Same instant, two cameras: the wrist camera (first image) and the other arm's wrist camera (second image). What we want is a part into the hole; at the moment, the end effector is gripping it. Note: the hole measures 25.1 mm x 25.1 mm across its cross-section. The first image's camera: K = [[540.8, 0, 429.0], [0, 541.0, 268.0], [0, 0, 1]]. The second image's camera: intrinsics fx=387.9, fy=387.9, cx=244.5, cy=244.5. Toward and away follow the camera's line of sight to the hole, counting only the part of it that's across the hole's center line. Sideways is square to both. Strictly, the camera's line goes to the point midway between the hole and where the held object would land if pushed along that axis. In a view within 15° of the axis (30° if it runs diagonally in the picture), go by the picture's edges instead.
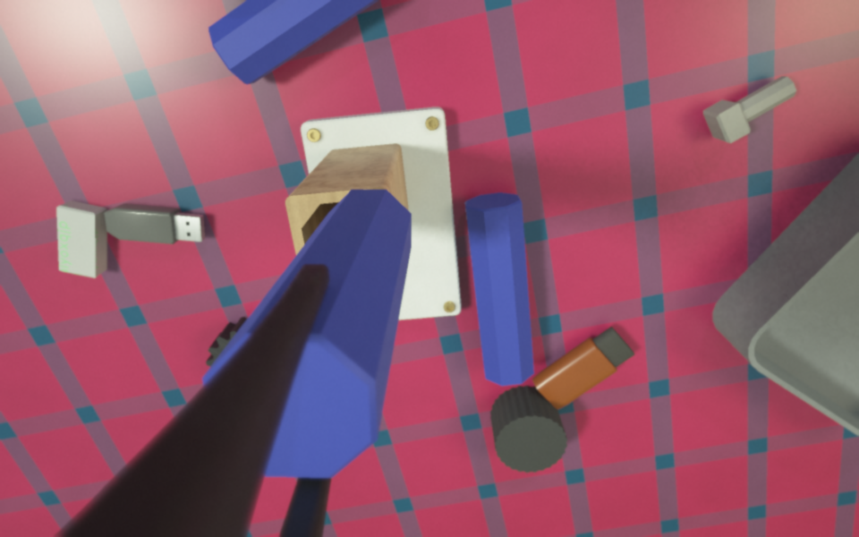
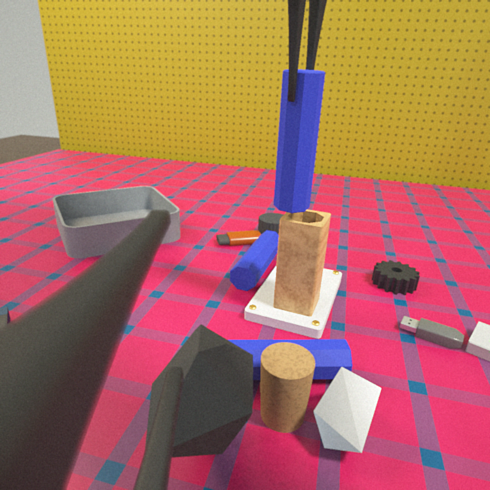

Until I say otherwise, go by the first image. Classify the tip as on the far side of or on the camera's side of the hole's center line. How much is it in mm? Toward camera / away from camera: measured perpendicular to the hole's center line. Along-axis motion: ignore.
9.7 mm to the camera's side
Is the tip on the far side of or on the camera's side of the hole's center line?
camera's side
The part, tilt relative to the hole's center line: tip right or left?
right
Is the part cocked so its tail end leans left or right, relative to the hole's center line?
left
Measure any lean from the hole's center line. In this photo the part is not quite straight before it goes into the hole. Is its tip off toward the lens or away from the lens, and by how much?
Away from the lens, 2°
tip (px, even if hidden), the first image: x=371, y=228
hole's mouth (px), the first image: x=343, y=240
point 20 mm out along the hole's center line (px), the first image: x=332, y=265
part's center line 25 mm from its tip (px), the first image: x=358, y=257
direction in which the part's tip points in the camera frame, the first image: [0.03, -0.36, 0.93]
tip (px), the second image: x=291, y=206
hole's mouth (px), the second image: x=305, y=216
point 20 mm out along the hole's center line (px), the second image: x=308, y=190
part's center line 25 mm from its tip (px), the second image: x=294, y=173
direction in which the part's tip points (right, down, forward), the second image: [-0.03, 0.89, 0.45]
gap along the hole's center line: 7.4 mm
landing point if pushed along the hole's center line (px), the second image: x=290, y=216
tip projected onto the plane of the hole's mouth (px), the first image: x=373, y=221
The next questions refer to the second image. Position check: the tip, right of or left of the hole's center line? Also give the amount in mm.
11.2 mm left
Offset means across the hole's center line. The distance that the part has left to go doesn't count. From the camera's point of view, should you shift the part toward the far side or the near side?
The far side
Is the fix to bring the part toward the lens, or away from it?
Away from the lens, 3.1 mm.
